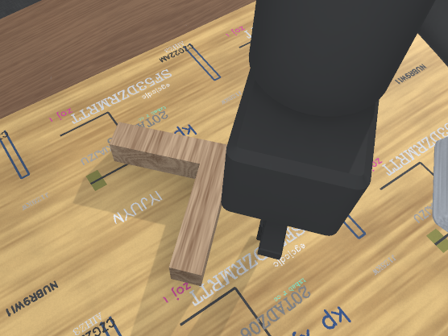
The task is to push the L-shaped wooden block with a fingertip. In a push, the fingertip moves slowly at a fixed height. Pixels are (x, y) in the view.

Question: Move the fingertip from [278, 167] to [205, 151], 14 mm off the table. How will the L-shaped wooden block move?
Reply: It slides, and turns counterclockwise by about 20° (seen from above).
